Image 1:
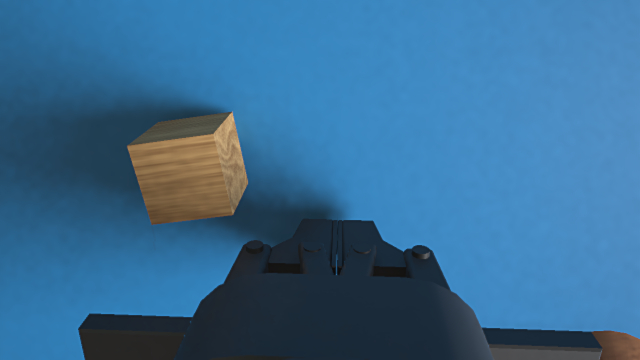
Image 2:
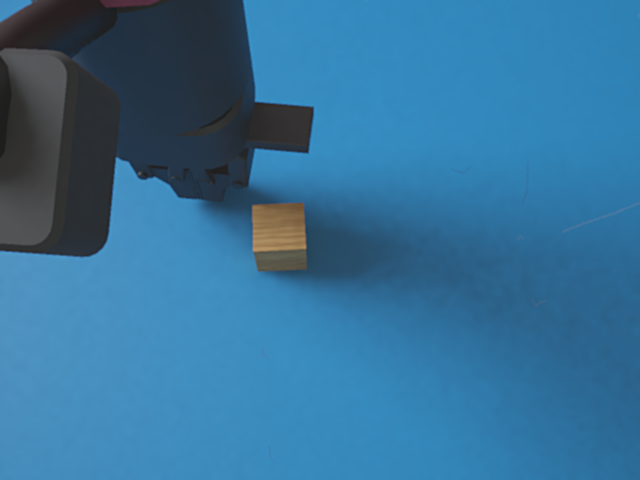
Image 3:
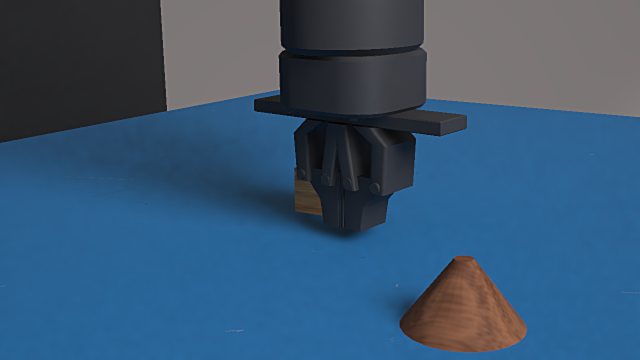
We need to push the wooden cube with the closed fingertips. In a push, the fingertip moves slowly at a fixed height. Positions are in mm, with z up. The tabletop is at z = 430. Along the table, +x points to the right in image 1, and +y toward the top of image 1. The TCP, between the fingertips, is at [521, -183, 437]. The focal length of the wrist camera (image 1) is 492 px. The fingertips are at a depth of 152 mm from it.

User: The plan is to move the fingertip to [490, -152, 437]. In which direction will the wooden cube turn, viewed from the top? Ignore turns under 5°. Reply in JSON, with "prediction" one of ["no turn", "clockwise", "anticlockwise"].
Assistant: {"prediction": "anticlockwise"}
